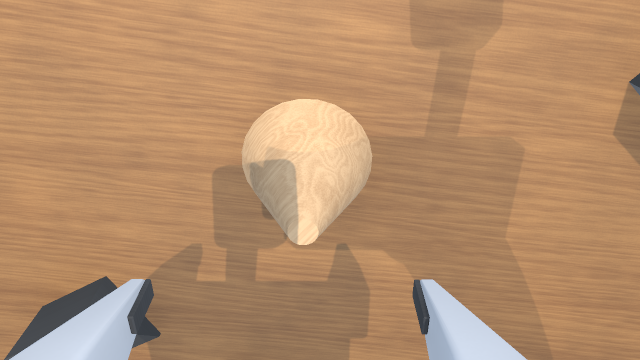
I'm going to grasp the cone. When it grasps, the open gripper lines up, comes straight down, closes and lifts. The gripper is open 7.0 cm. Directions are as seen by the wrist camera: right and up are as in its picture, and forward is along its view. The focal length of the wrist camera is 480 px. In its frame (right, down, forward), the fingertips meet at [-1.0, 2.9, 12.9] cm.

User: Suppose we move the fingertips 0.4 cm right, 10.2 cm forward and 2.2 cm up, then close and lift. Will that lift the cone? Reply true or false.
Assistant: true

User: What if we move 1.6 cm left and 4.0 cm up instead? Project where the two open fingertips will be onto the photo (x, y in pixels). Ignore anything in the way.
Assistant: [92, 138] and [352, 138]

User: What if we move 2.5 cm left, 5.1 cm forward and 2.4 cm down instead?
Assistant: [133, 320] and [319, 320]

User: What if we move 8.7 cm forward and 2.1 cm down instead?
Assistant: [220, 289] and [375, 289]

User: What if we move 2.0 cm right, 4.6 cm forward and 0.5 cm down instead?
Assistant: [250, 271] and [441, 271]

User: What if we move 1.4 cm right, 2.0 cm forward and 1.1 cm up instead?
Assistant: [219, 235] and [445, 236]

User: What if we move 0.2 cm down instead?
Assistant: [152, 294] and [412, 295]

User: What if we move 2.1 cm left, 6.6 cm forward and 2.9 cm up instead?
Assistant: [157, 178] and [329, 179]

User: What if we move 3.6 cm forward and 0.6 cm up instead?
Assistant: [189, 246] and [392, 246]
